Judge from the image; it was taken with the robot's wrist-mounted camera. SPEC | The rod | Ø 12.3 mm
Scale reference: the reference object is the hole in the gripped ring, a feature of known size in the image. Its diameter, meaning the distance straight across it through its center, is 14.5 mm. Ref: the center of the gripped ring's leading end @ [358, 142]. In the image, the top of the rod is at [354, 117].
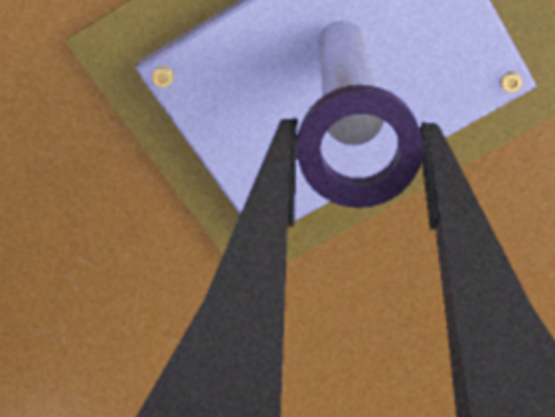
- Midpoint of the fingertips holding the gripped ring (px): [358, 126]
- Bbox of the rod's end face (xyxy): [323, 88, 384, 145]
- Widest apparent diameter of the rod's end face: 61 px
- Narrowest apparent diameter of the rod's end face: 57 px
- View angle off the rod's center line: 22.0 degrees
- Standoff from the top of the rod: 9.7 mm
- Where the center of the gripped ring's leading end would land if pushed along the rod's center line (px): [355, 122]
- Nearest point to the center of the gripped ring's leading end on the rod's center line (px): [357, 136]

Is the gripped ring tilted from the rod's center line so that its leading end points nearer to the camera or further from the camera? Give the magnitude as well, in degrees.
Further, 0.1 degrees

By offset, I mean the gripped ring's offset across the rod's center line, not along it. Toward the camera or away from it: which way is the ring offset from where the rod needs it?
Away

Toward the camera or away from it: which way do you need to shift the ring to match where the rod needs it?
Toward
